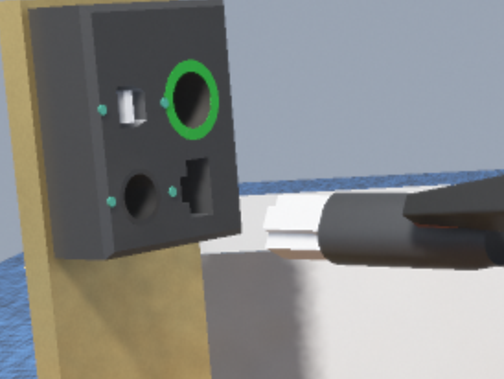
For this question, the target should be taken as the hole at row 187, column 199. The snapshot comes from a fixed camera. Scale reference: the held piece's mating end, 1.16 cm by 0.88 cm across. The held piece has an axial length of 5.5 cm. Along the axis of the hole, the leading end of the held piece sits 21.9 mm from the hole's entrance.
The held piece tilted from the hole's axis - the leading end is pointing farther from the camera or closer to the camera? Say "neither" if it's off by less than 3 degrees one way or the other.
neither
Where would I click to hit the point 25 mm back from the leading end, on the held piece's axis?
(375, 229)
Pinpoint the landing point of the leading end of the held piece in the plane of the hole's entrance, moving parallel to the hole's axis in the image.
(203, 224)
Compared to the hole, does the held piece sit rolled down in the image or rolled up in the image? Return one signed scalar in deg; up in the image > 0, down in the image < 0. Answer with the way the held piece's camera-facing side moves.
+28
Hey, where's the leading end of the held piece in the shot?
(280, 226)
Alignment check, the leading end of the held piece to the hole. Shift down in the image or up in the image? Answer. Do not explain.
Up
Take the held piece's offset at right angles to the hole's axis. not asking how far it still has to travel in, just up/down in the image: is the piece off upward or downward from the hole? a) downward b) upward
a
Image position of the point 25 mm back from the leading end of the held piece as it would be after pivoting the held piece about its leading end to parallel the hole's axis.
(375, 229)
